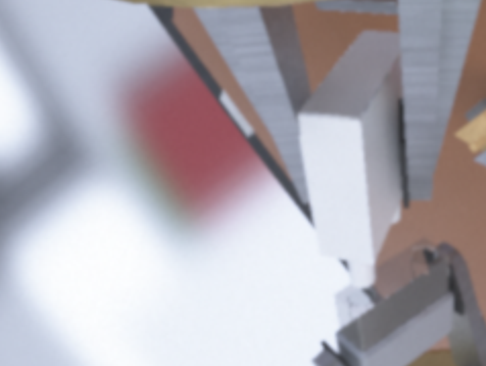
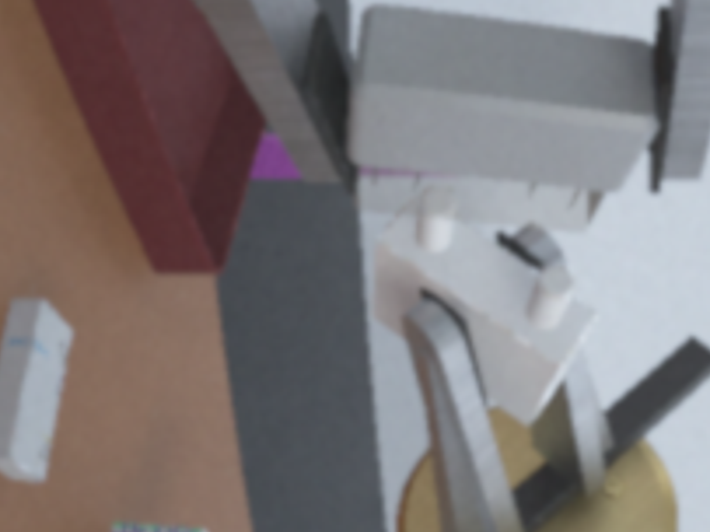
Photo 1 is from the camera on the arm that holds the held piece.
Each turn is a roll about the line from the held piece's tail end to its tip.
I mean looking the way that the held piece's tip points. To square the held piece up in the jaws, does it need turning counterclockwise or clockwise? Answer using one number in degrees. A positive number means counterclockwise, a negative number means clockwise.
14
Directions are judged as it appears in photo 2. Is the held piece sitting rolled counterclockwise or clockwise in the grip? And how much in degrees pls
counterclockwise, 14°
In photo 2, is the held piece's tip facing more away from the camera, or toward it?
toward
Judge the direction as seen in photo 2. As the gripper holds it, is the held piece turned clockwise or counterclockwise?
counterclockwise
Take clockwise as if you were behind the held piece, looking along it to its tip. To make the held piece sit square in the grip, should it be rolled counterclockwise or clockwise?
counterclockwise
